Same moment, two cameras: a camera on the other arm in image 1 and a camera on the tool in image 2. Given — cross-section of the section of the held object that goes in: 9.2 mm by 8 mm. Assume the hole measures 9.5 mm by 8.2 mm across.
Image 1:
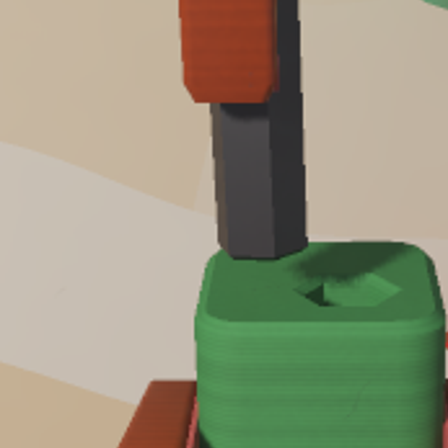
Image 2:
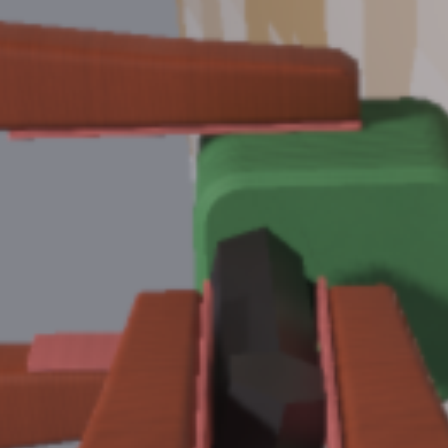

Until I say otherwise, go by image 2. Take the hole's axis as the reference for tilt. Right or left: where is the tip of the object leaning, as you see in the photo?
left

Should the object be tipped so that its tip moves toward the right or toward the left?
Its tip should move toward the right.

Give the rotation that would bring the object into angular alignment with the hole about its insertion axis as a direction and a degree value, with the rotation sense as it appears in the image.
anticlockwise 13 deg

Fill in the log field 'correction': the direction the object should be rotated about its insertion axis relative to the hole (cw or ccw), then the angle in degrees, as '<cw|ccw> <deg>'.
ccw 13

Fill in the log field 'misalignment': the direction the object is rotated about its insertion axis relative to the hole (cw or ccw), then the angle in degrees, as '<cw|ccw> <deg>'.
cw 13

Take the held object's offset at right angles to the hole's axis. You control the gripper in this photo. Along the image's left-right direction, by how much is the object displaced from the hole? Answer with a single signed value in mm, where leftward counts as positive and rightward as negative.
+4.4 mm

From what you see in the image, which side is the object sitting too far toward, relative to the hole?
The left

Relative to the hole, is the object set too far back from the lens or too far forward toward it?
Too far forward toward the lens, 8.5 mm.
